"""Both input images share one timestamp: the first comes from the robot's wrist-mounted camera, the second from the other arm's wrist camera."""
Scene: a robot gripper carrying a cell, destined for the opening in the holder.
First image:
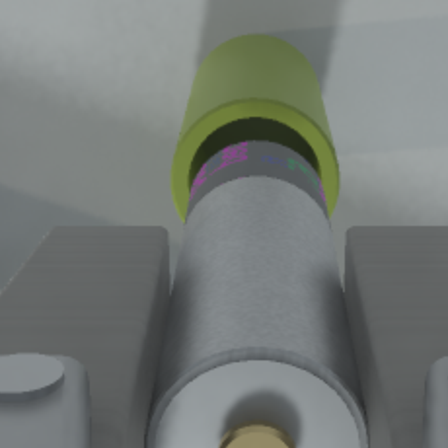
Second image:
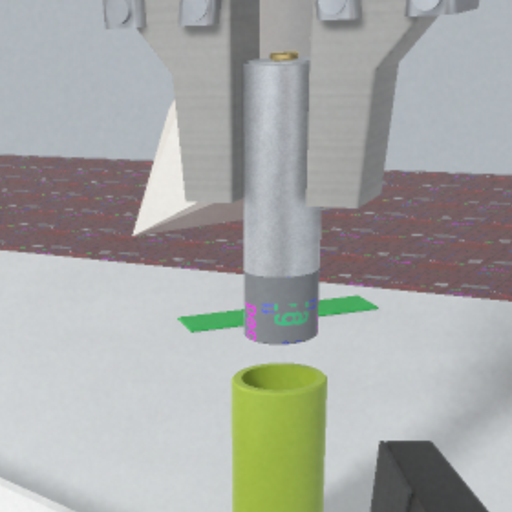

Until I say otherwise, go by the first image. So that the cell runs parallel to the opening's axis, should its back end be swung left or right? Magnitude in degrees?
0 degrees
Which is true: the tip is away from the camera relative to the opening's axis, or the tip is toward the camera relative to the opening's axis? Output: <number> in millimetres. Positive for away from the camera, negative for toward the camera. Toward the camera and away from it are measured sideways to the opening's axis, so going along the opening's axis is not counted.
-0.1
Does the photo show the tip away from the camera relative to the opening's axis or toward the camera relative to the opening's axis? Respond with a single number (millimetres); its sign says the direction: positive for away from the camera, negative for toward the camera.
-0.1
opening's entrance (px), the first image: (255, 183)
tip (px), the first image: (257, 206)
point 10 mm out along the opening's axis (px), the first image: (254, 211)
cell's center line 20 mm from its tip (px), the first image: (257, 276)
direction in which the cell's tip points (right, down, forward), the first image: [0.00, -0.40, 0.92]
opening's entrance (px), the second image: (279, 377)
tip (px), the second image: (280, 334)
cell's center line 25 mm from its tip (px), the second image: (282, 204)
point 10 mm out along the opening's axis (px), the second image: (279, 328)
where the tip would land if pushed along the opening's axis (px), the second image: (280, 377)
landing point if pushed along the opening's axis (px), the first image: (257, 182)
